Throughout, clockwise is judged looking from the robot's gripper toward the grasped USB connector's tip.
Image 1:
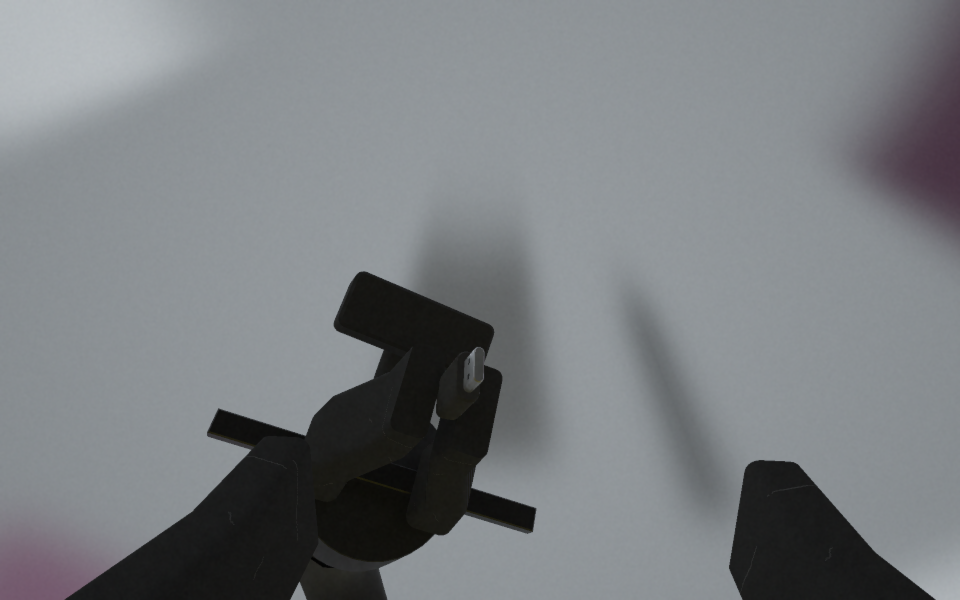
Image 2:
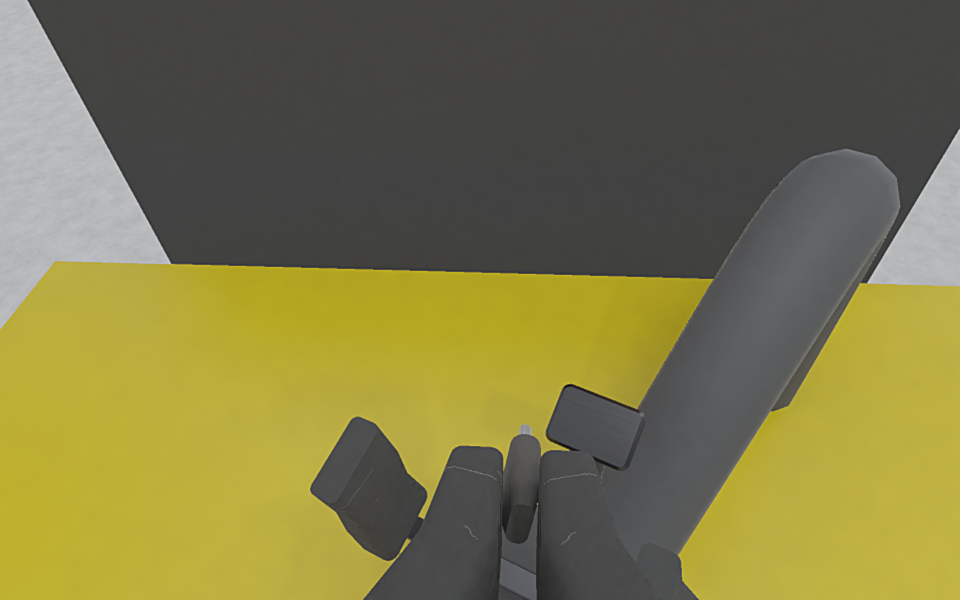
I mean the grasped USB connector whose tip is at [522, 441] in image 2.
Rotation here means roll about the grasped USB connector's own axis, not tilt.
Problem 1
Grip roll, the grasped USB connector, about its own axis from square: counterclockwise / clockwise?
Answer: clockwise

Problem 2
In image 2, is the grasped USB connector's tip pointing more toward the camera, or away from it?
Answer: away

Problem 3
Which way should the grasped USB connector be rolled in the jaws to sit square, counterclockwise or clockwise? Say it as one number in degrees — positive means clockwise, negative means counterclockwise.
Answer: -11

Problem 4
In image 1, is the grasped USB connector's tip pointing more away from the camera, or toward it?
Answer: toward
